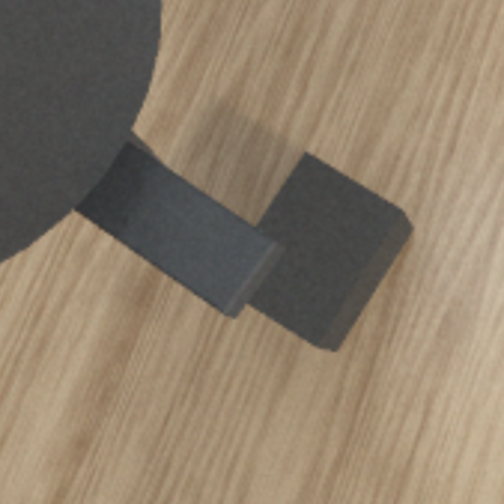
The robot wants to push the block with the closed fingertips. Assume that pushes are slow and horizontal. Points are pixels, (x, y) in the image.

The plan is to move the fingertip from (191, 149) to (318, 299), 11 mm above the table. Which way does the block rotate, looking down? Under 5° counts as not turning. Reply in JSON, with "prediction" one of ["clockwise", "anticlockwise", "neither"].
{"prediction": "anticlockwise"}
